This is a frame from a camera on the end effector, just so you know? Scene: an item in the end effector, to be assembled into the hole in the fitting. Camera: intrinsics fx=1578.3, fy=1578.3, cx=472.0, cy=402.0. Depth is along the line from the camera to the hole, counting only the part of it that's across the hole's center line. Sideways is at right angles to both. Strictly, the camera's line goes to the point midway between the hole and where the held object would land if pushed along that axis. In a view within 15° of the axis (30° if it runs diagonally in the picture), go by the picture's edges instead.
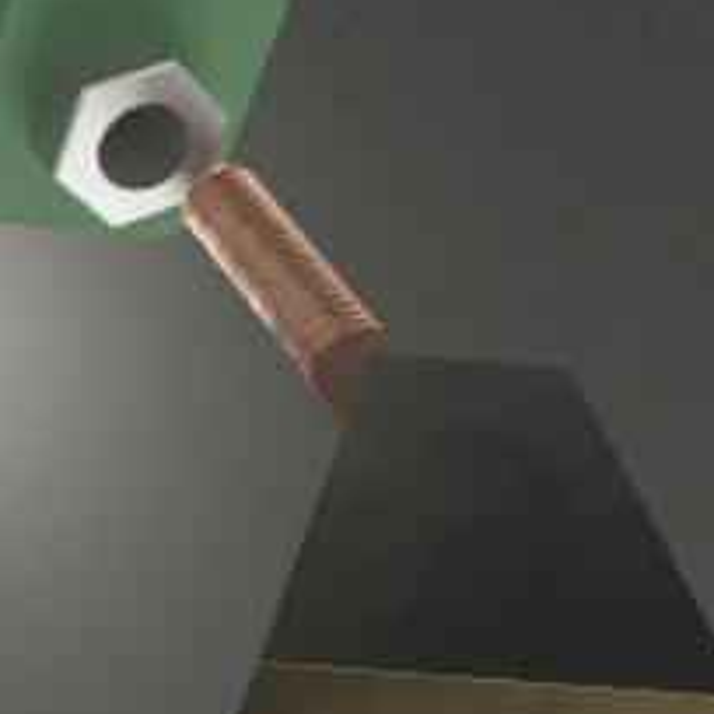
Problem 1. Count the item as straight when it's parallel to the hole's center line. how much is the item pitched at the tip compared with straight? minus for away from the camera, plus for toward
+2°
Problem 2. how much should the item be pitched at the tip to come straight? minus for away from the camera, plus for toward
-2°
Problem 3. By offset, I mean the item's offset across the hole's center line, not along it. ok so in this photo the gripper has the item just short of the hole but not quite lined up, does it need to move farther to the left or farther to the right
farther to the left
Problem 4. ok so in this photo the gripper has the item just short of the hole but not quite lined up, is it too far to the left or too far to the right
too far to the right
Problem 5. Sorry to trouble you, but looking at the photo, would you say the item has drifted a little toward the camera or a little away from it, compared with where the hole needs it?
away
